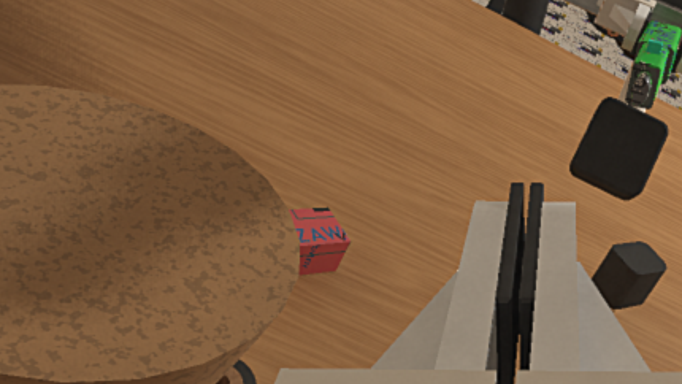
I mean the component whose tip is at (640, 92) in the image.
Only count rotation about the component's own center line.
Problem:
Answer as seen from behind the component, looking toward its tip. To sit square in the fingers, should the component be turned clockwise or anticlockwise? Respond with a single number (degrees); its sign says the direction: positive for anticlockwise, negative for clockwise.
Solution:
11
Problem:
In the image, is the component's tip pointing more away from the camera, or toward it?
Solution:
Toward
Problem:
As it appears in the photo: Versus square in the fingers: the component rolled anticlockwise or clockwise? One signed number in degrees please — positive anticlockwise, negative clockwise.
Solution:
11
